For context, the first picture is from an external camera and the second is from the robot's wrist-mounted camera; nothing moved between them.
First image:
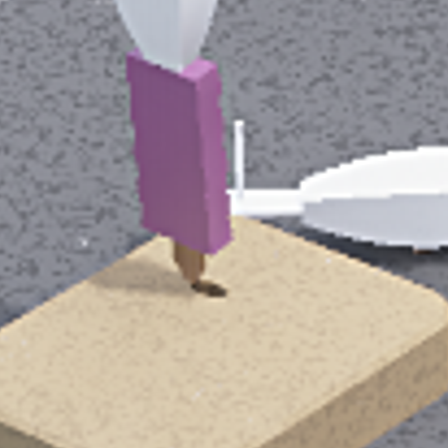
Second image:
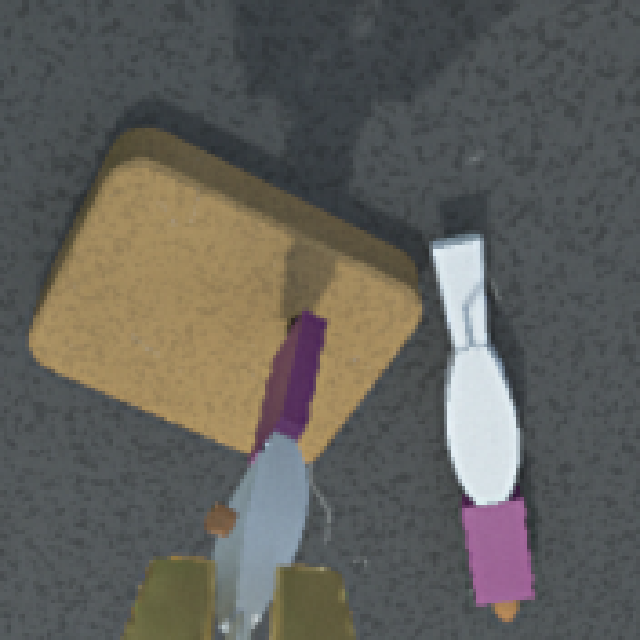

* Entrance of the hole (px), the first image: (209, 288)
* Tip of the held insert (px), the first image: (191, 279)
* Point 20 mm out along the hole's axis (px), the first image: (204, 124)
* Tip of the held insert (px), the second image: (305, 314)
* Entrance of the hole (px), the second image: (296, 327)
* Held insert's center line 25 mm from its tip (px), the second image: (281, 429)
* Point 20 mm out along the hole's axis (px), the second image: (297, 419)
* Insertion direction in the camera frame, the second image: [0.03, -0.73, 0.68]
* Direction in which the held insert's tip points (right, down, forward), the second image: [0.16, -0.71, 0.68]
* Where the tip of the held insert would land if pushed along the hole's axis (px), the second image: (305, 313)
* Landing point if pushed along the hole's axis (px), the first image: (191, 281)

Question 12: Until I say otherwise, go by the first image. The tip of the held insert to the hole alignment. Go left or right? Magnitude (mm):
2 mm right

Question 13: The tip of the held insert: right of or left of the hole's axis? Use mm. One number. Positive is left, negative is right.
+2

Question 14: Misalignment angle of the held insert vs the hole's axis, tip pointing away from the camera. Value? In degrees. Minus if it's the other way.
+7

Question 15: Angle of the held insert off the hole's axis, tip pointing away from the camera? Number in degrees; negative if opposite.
+7

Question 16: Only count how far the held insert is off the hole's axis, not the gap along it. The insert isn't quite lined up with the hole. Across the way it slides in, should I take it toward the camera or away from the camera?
toward

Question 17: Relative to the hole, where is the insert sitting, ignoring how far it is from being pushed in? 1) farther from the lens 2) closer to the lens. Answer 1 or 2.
1

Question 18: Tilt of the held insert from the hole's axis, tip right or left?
Right

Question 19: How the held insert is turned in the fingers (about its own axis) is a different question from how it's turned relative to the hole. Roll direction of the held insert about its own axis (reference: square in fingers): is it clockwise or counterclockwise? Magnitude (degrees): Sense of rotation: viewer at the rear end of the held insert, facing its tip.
Hard to tell from this view: somewhere between 42 degrees clockwise and 14 degrees clockwise. A closer look or another angle would help.

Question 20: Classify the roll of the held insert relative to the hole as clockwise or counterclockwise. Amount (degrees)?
Unclear from this view: somewhere between 18 degrees clockwise and 10 degrees counterclockwise. A closer look or another angle would help.
